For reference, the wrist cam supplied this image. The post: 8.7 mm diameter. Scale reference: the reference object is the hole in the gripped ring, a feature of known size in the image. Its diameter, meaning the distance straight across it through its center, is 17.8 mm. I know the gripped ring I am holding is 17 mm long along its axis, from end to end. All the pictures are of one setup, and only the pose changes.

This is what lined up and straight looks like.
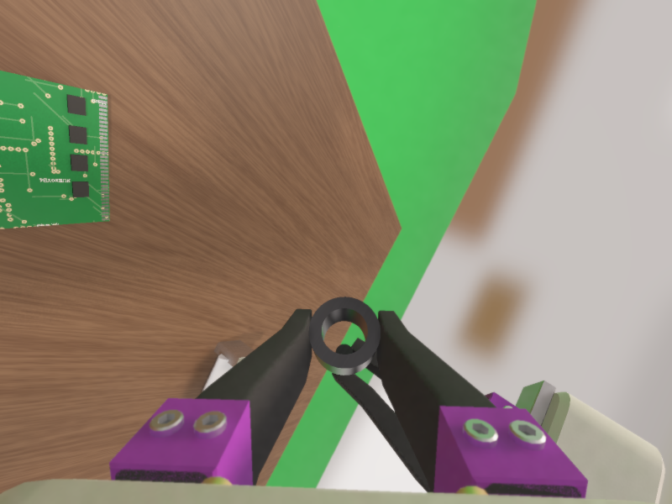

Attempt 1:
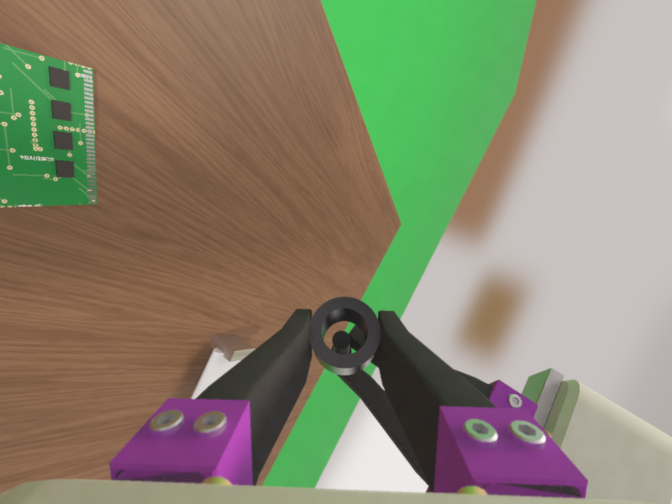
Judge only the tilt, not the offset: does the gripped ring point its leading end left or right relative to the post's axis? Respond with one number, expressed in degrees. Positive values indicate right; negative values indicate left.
0

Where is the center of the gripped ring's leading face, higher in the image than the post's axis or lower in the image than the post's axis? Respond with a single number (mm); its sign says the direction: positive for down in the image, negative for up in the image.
3.9

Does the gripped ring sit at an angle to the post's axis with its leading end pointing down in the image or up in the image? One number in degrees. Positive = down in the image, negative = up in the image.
0

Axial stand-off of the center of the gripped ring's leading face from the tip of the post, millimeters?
Hard to tell from nearly end-on: probably 9 to 26 mm. A look from the side would settle it.

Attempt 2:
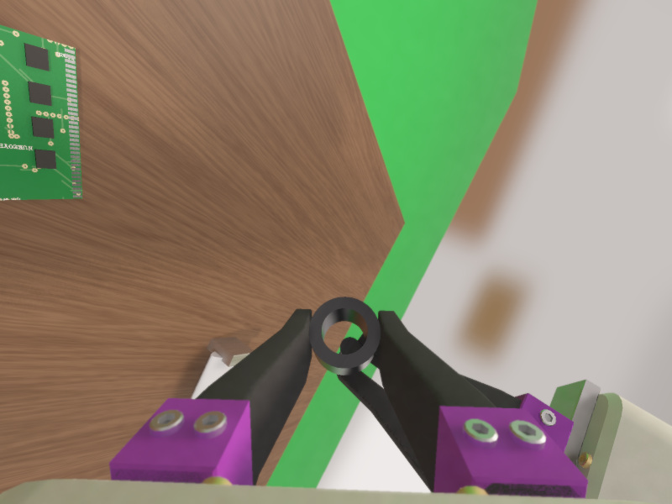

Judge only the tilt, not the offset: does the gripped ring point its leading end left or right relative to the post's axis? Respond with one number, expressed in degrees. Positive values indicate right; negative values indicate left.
0

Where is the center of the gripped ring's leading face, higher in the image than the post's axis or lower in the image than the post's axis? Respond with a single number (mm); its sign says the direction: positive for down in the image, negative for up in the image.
-2.4

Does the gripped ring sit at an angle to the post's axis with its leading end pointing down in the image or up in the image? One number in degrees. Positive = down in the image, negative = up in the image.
0

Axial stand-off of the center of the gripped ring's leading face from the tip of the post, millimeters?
Hard to tell from nearly end-on: probably 0 to 12 mm. A look from the side would settle it.

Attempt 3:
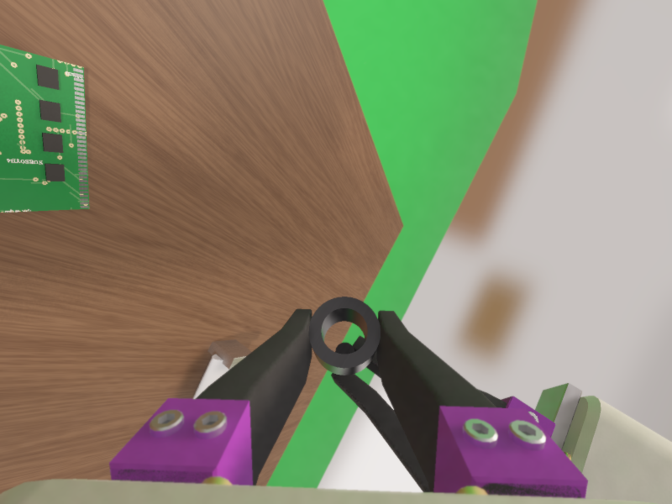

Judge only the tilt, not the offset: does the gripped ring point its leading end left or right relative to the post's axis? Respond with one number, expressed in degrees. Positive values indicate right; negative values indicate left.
0

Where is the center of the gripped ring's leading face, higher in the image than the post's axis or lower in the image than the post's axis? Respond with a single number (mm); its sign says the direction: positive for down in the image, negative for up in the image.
-2.8

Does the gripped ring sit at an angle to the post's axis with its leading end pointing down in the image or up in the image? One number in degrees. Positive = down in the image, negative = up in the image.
0

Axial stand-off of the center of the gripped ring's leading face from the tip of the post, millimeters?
Hard to tell from nearly end-on: probably 5 to 20 mm. A look from the side would settle it.

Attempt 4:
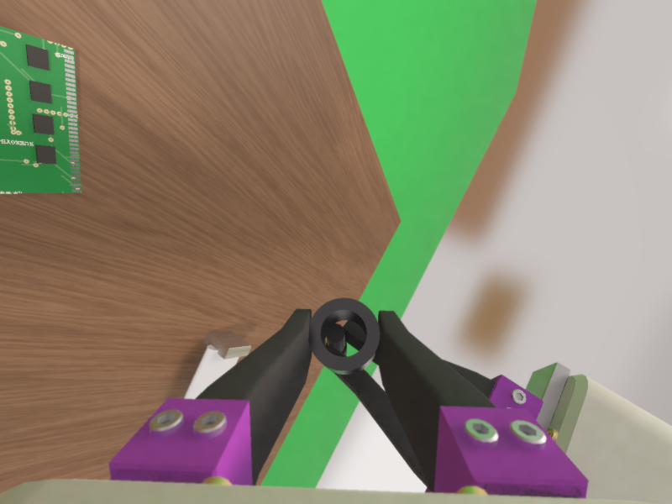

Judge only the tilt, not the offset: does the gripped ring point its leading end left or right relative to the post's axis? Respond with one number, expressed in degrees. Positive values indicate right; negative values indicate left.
3

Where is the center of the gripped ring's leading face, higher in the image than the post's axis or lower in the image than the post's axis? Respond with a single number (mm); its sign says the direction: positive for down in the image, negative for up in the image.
4.4

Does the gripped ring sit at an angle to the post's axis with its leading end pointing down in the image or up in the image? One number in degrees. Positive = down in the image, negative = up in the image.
-3

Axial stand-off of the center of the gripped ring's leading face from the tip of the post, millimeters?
Hard to tell from nearly end-on: probably 0 to 16 mm. A look from the side would settle it.

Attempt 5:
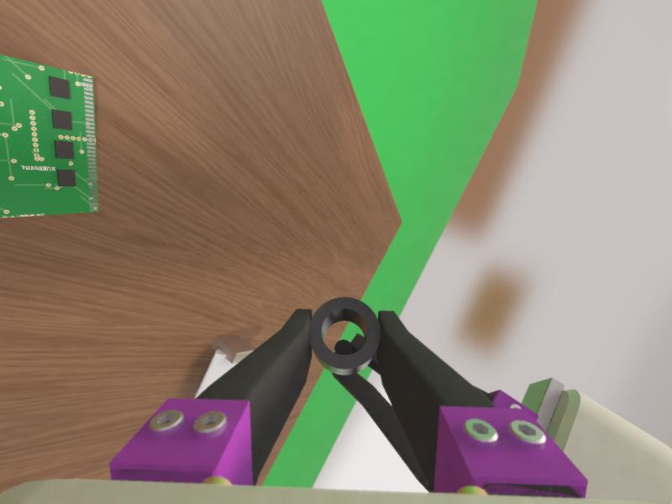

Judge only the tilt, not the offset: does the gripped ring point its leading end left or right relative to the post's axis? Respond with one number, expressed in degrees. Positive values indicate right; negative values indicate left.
0

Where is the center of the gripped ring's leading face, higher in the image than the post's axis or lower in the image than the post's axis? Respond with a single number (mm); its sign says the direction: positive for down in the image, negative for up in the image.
0.0

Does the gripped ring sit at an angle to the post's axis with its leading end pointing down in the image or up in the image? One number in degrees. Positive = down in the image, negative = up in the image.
0

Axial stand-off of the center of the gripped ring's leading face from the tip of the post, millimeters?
Hard to tell from nearly end-on: probably 13 to 29 mm. A look from the side would settle it.

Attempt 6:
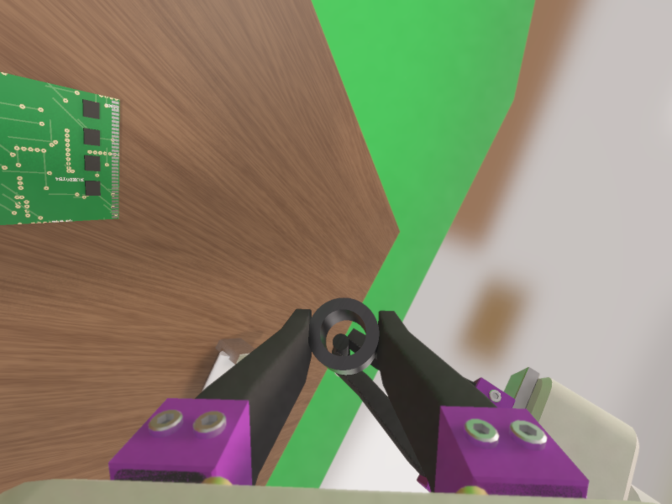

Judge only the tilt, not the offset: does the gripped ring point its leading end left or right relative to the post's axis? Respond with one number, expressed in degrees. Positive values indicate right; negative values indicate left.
5

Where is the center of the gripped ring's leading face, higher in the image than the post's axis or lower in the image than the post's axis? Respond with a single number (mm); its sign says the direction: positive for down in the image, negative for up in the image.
7.2

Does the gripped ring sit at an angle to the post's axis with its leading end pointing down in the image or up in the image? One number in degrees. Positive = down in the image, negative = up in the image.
-4

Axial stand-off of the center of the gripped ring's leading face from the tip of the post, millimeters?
Hard to tell from nearly end-on: probably 26 to 44 mm. A look from the side would settle it.

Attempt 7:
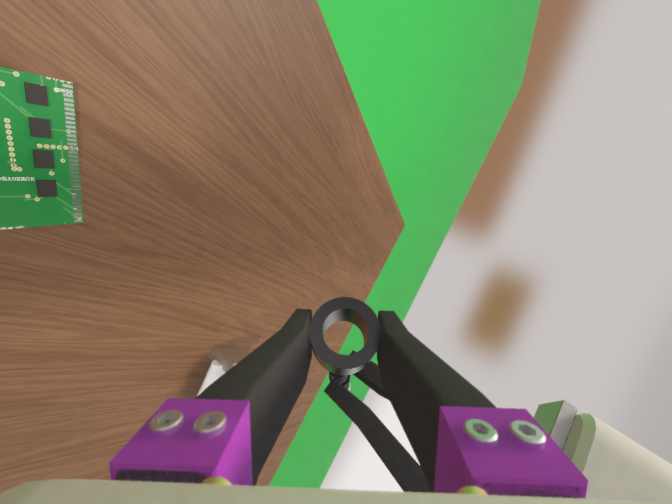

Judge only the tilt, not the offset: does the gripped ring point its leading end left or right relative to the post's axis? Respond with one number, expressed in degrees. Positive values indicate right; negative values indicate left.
-4

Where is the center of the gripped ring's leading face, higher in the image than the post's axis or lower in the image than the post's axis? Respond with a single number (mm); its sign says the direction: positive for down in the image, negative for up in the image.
-9.4

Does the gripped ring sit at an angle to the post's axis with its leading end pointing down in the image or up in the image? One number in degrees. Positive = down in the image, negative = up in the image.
0

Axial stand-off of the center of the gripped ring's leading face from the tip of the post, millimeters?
Hard to tell from nearly end-on: probably 7 to 23 mm. A look from the side would settle it.
